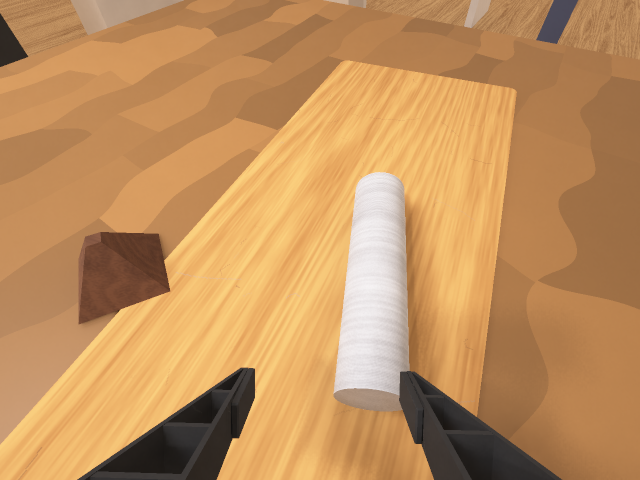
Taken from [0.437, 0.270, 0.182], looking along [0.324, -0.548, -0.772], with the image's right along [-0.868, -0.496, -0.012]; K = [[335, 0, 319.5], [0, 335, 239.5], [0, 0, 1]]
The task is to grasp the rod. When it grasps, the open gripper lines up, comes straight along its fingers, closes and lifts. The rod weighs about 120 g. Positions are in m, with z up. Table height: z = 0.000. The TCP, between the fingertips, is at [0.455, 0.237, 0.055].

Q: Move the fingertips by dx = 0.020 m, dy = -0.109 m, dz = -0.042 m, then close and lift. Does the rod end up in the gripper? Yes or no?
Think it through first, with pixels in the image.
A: Open fingertips: [341, 236] and [421, 237]
Their height above the table: 0.013 m
Way in: clear.
The fingers overlap it by 0.035 m from their tips.
Width at the pads: 0.036 m
Once gripped, the pads press on it about 10° from head-on.
Weight: about 120 g
Center of mass: [376, 272]
The pads can hold that.
Answer: Yes
